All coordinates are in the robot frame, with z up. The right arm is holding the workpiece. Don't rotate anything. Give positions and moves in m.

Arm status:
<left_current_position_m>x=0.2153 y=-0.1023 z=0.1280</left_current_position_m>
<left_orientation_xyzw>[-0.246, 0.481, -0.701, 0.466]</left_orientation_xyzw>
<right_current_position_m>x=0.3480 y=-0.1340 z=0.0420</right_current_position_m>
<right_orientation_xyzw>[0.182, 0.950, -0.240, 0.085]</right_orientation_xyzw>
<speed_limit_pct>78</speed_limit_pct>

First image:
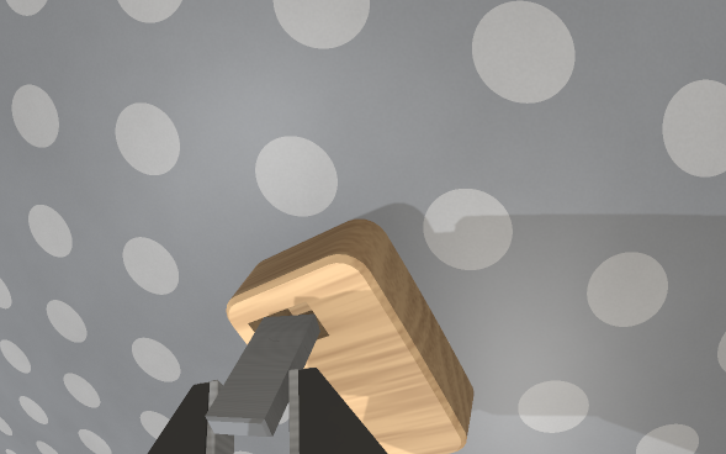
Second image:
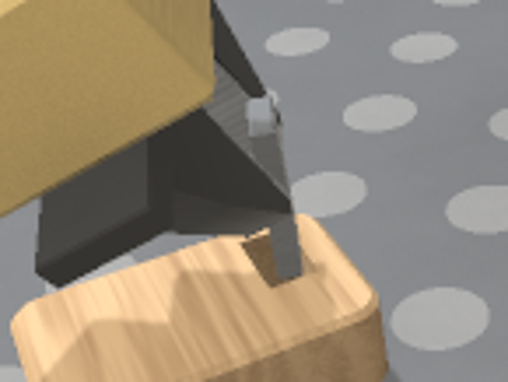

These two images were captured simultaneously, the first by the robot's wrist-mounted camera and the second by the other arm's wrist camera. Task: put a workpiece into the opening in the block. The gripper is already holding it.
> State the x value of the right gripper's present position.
0.3480

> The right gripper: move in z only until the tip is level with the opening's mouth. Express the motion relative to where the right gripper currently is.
x=0.0000 y=0.0000 z=-0.0004

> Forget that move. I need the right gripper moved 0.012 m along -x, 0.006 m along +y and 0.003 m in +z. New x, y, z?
x=0.3360 y=-0.1280 z=0.0450
